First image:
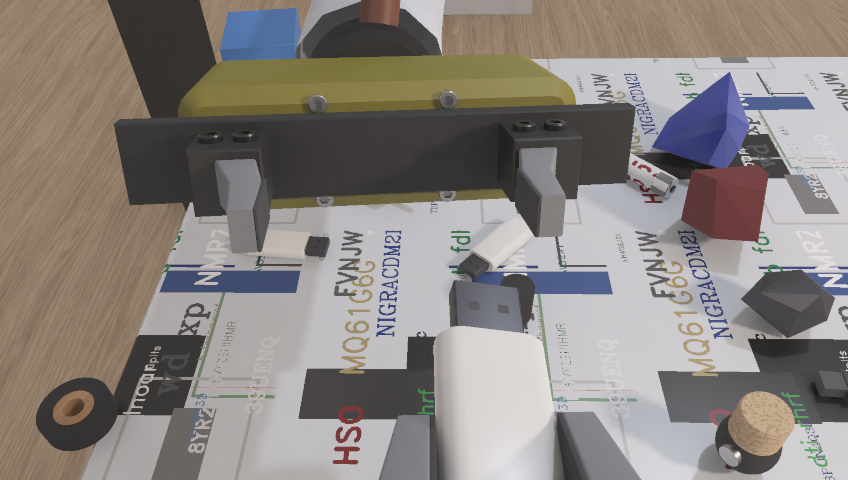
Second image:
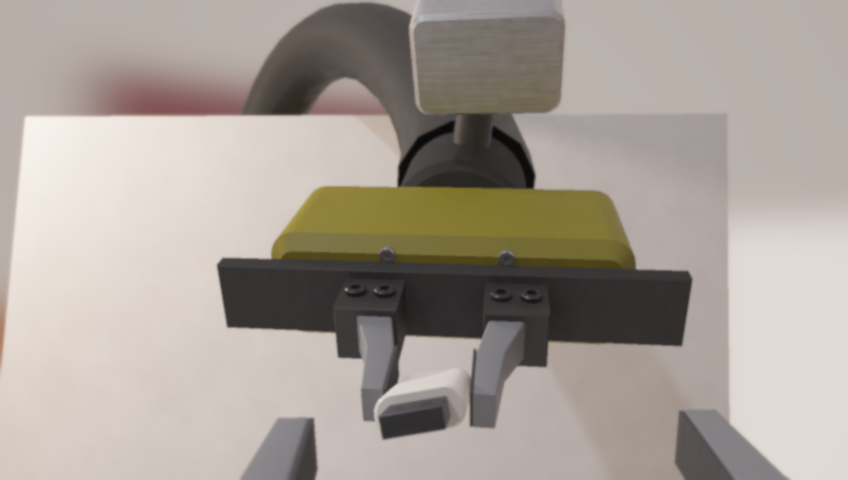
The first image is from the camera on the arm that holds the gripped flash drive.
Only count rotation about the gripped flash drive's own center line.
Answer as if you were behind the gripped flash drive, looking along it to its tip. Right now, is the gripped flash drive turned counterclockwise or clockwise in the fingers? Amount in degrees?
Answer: 12 degrees clockwise
